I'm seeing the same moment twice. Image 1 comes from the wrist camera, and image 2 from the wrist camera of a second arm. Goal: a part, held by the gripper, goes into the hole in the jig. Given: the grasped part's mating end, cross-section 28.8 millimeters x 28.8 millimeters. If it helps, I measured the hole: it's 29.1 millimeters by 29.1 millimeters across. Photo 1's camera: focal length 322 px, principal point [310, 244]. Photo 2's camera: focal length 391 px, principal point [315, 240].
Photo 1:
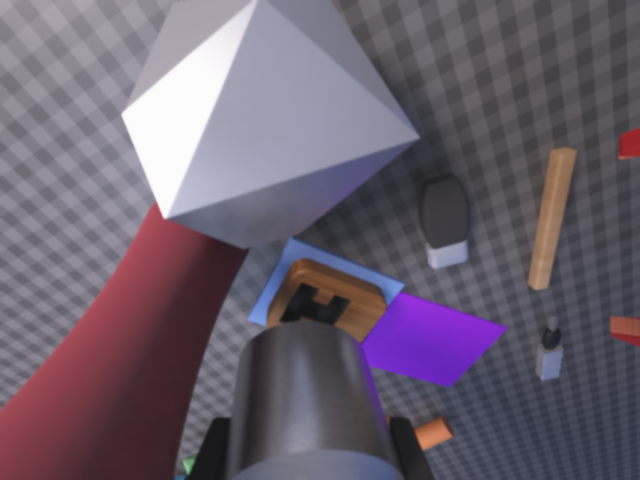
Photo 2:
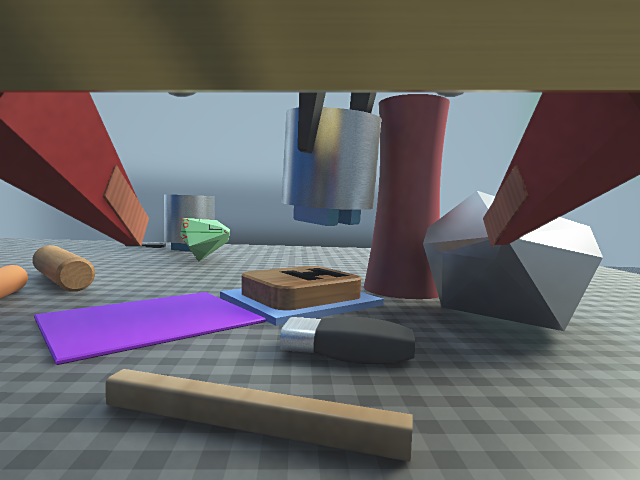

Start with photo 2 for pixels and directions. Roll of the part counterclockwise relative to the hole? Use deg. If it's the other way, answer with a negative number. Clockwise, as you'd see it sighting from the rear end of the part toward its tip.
7
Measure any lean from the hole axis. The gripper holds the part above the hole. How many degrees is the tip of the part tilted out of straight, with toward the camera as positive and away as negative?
-4°
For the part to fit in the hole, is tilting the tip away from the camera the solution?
No
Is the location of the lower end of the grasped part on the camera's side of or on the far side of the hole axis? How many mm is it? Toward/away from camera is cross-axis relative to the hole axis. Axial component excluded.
far side, 5.3 mm
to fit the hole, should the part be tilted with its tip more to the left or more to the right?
right
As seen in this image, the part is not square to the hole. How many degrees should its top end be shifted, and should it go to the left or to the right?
2 degrees, to the left
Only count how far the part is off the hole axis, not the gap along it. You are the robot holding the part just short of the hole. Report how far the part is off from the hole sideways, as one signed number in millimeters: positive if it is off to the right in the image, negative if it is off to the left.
+6.5 mm
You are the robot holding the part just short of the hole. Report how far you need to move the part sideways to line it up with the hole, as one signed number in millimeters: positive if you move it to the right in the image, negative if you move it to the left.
-6.5 mm
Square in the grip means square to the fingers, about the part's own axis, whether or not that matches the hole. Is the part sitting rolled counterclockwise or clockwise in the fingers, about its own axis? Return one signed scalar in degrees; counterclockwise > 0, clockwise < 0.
-19
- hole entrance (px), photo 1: [314, 311]
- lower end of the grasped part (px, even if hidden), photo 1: [302, 350]
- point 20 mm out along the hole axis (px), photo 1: [316, 337]
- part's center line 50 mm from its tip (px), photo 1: [311, 460]
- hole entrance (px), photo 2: [313, 273]
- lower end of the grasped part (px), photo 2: [326, 222]
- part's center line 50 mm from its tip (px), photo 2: [332, 137]
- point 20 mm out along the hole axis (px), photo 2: [315, 240]
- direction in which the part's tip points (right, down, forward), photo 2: [-0.07, 0.99, 0.16]
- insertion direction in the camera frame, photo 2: [-0.03, 0.99, 0.10]
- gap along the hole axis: 30.9 mm
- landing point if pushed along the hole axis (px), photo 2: [324, 272]
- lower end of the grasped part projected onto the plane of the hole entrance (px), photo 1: [301, 306]
